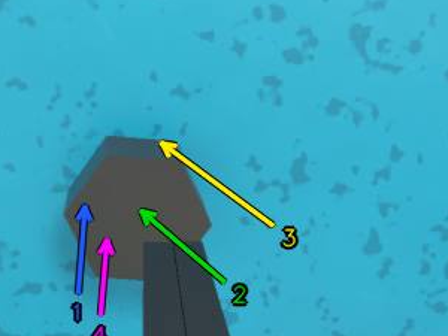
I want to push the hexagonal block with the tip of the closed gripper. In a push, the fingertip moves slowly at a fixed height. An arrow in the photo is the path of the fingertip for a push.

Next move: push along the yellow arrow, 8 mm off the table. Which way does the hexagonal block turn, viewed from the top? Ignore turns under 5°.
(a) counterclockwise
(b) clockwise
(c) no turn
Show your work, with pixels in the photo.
The push goes from (272, 225) to (162, 143).
In the photo, it goes mostly left.
The center of mass is at (136, 206). Projected to the push's height, it's at (136, 201).
The push's line passes above the center of mass.
Pushing left, above the center of mass, turns it counterclockwise.
Answer: a
